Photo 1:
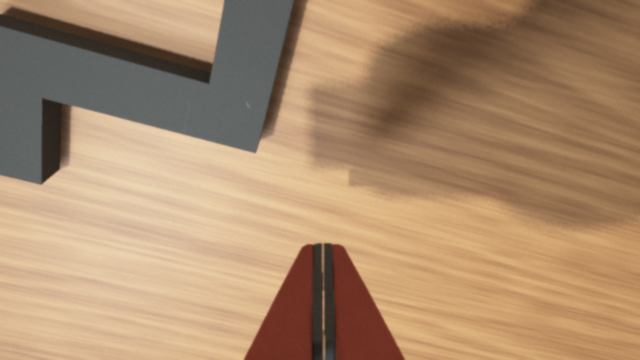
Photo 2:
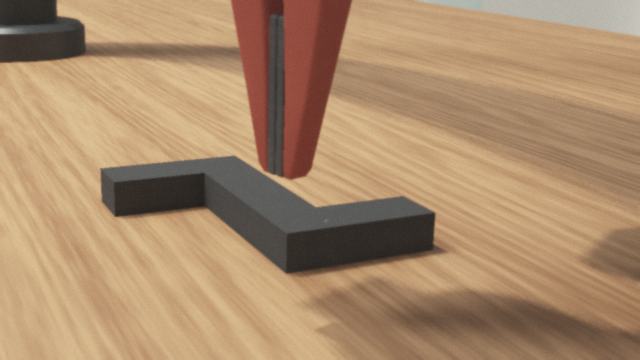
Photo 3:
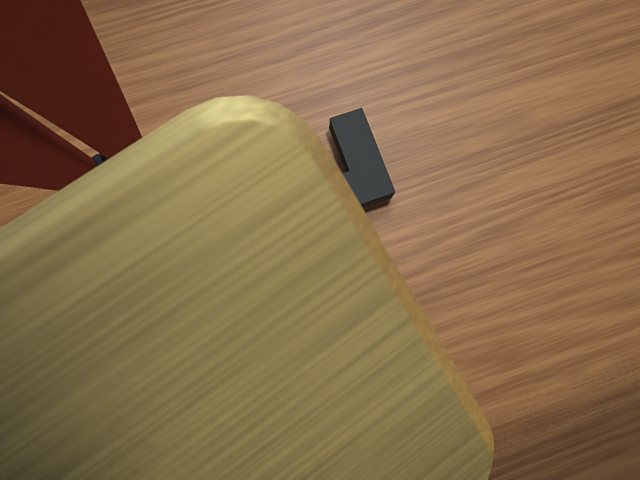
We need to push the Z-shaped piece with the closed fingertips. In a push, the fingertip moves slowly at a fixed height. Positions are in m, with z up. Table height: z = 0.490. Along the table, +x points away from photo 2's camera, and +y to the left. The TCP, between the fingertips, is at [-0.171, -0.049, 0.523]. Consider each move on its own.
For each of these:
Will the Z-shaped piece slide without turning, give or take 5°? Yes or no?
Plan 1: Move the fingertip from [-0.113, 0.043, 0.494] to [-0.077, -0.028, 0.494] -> No
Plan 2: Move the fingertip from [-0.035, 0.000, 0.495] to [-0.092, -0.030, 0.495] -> Yes
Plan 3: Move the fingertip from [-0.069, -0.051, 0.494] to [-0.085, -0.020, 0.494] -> No
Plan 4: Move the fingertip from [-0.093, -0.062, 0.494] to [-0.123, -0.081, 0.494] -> No
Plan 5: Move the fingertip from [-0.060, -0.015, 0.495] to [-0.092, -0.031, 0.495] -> Yes
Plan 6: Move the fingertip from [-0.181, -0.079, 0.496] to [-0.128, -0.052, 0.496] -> Yes
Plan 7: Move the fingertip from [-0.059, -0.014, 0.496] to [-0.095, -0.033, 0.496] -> Yes
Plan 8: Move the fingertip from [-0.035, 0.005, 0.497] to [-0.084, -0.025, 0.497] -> Yes
